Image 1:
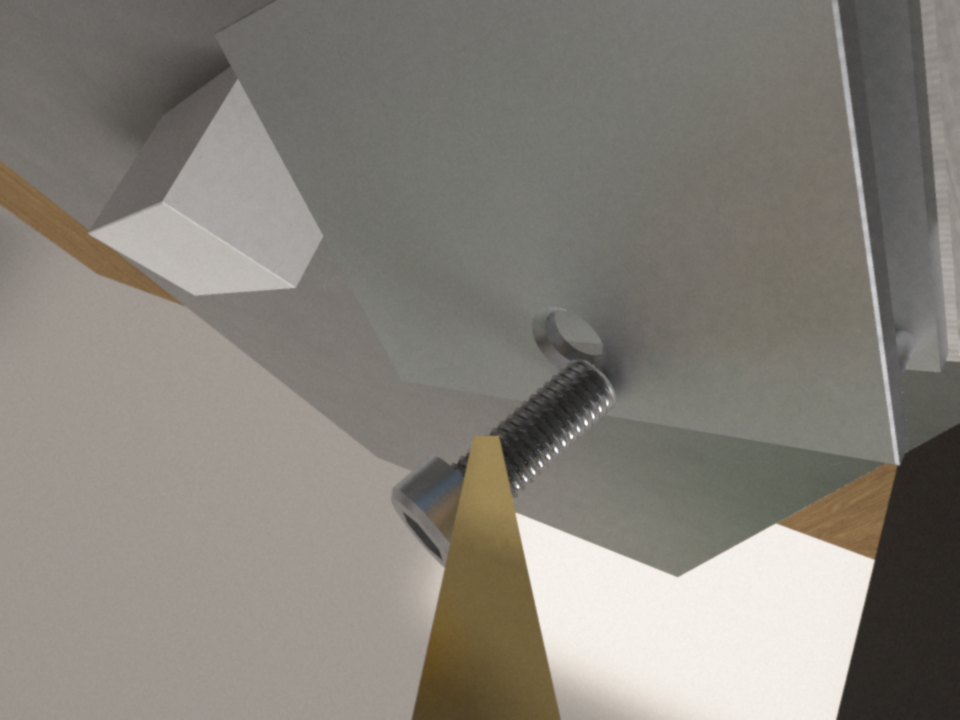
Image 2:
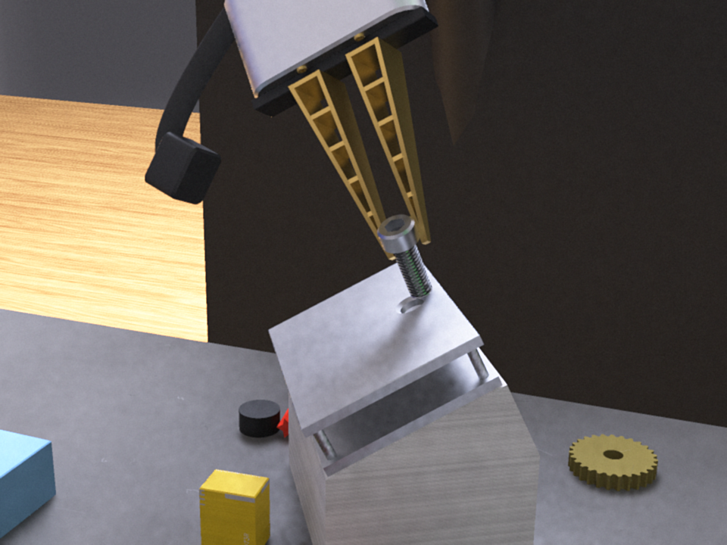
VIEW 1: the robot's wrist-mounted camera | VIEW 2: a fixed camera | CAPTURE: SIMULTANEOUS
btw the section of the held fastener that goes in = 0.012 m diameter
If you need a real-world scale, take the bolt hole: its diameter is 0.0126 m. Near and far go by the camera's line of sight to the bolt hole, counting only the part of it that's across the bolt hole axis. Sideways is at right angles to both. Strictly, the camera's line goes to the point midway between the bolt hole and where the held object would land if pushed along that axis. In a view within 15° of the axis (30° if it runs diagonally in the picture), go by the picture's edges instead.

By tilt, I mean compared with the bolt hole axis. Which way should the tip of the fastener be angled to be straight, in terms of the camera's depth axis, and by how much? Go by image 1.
Away from the camera, 11°
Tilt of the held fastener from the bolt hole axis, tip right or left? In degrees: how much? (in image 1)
6 deg right
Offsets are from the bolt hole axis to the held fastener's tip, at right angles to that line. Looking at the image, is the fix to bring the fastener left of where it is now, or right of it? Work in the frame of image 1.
The fix is to bring it left.
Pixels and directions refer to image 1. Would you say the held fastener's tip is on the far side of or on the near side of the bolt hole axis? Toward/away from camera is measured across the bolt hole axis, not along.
Far side
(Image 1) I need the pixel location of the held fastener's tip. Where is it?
(593,382)
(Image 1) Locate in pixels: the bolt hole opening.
(567,343)
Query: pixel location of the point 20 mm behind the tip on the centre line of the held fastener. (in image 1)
(517,451)
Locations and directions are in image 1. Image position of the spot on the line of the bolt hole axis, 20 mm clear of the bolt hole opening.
(504,411)
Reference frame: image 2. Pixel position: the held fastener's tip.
(421,291)
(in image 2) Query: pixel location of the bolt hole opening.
(410,303)
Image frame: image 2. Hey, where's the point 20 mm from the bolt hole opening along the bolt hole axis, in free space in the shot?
(394,269)
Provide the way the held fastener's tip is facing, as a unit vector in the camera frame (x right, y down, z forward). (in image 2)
[0.33, 0.75, 0.57]
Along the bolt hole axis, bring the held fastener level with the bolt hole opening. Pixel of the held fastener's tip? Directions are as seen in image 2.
(422,293)
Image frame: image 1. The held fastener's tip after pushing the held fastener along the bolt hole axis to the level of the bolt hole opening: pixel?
(596,378)
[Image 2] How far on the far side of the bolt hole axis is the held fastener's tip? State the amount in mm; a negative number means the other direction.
4.3
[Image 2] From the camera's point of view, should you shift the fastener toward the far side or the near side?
The near side
